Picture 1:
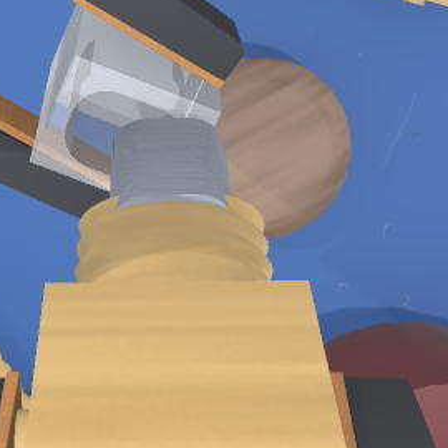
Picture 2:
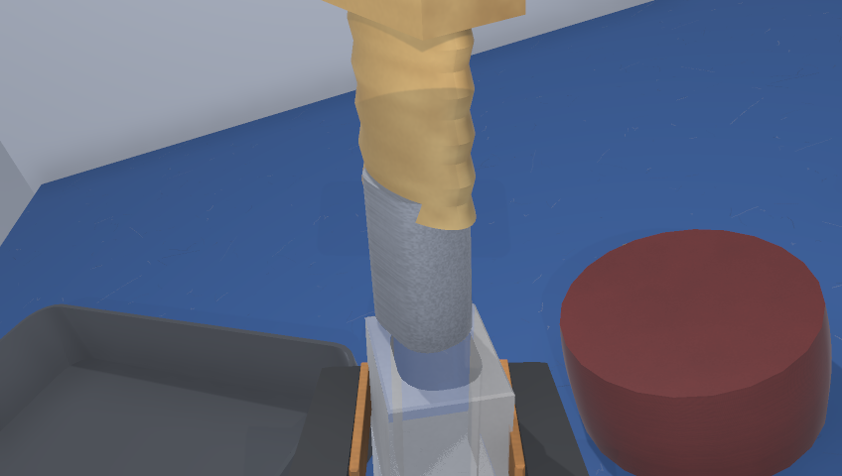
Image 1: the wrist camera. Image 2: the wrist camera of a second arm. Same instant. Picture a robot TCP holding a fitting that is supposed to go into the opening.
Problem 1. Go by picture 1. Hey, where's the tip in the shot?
(168, 154)

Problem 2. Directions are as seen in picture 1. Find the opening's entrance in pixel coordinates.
(124, 138)

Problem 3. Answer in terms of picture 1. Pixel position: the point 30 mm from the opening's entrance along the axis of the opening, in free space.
(116, 236)

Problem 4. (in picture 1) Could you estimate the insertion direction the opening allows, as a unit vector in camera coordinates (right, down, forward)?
[0.01, -0.46, 0.89]

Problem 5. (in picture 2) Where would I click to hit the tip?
(422, 322)

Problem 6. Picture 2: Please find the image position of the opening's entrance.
(435, 352)

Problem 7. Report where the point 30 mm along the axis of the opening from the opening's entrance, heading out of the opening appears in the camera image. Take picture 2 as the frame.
(435, 181)

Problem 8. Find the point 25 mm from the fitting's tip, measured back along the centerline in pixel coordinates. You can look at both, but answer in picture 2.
(415, 185)

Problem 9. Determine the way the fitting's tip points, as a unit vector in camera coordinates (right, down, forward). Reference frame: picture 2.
[0.04, 0.86, 0.51]

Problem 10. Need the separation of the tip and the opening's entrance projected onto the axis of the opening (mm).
0.8

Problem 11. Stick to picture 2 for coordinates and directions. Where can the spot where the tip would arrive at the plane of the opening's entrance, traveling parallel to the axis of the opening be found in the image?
(423, 326)

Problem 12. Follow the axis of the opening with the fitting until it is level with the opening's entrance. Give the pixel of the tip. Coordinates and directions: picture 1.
(168, 152)

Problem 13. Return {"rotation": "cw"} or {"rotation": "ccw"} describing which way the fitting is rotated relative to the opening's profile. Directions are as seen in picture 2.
{"rotation": "ccw"}

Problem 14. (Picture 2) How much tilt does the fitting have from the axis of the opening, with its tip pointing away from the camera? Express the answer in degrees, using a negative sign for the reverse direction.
0

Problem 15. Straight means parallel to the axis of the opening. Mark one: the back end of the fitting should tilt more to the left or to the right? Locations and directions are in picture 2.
right

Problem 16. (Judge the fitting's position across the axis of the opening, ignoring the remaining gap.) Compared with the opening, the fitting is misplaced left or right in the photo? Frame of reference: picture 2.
Left

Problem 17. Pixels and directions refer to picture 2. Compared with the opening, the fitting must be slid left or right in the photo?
Right

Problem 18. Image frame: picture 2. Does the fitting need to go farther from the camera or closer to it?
Closer to the camera, by 6.6 mm.

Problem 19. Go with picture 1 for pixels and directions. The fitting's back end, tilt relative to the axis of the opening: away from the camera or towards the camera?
towards

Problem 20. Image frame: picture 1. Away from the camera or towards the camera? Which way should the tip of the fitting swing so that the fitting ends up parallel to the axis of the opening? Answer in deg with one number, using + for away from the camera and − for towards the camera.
-2
